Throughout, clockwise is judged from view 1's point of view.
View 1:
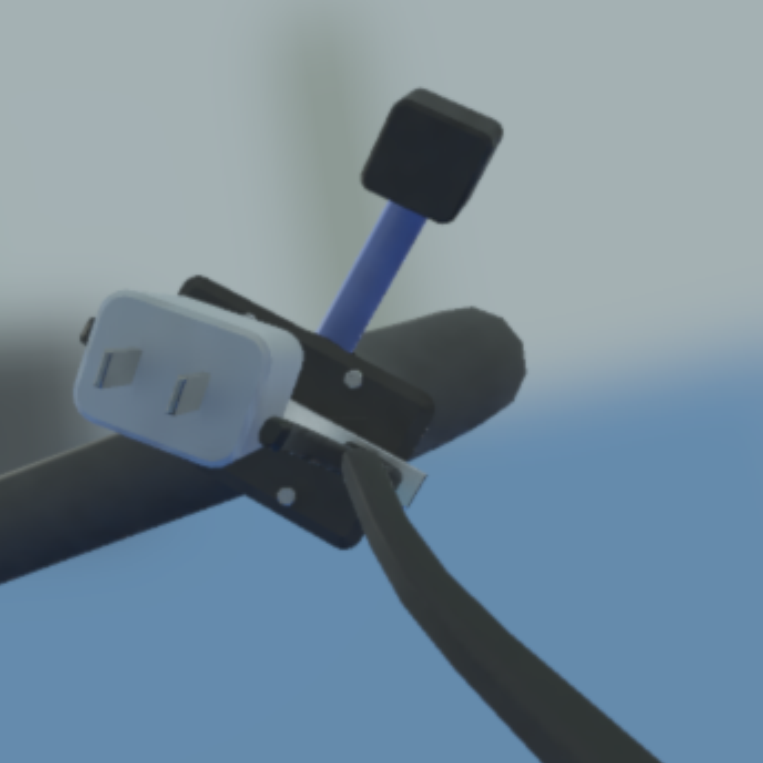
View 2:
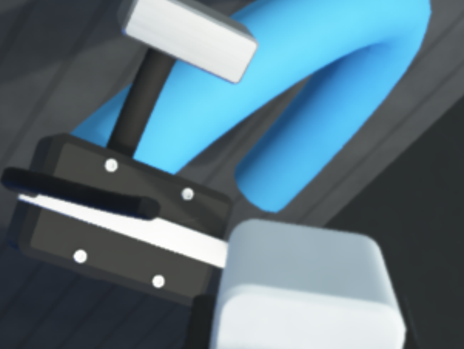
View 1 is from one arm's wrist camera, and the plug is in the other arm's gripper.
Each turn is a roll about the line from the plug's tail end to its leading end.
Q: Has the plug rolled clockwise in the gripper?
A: No
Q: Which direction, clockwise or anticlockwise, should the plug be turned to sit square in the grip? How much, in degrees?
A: Clockwise, 9 deg
